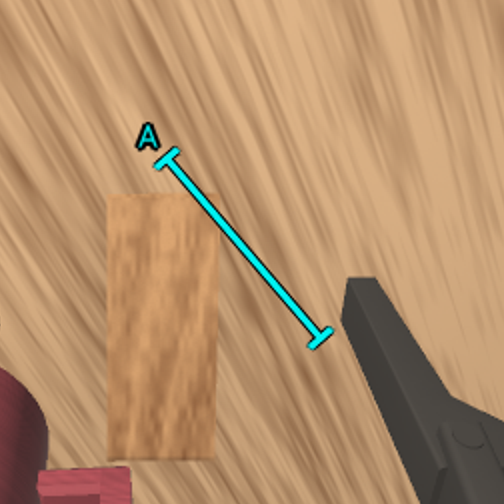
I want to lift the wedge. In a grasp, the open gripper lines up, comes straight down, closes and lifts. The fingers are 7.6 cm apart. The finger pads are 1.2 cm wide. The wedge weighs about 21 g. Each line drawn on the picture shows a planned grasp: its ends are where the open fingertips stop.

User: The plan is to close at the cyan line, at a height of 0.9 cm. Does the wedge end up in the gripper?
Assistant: No.
